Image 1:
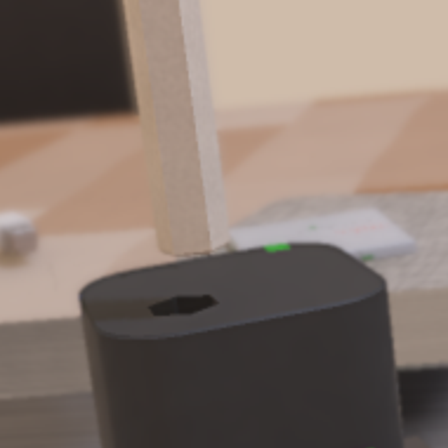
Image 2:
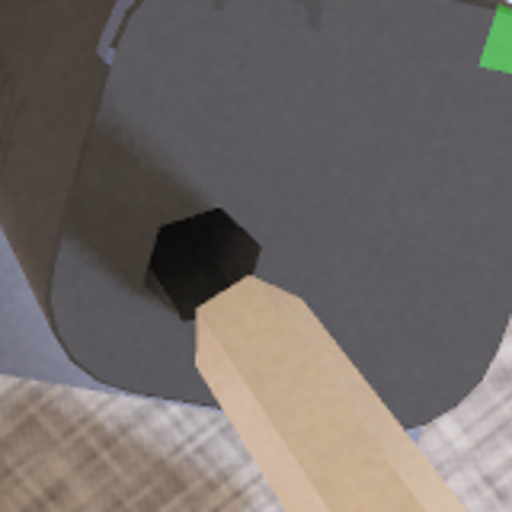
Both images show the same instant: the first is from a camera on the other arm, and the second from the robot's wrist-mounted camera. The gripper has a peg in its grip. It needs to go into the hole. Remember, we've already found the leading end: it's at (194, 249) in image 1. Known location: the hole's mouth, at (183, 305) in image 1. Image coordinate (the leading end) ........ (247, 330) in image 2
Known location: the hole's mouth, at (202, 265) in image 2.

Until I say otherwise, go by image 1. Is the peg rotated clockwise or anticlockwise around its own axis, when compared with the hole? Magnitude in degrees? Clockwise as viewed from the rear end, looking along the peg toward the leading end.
16° anticlockwise
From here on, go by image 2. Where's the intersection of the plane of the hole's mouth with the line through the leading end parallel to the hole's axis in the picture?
(221, 292)
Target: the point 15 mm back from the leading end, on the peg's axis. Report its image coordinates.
(314, 426)
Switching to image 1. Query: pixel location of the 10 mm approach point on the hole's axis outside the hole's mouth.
(171, 220)
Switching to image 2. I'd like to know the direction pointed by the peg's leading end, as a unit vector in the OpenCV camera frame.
[-0.13, -0.34, 0.93]
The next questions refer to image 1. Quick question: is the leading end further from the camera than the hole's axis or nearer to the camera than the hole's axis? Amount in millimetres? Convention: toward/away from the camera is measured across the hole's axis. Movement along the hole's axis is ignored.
1 mm nearer
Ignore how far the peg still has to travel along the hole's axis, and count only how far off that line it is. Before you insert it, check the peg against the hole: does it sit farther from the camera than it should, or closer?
Closer
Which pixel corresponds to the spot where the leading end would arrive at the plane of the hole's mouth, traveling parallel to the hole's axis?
(202, 305)
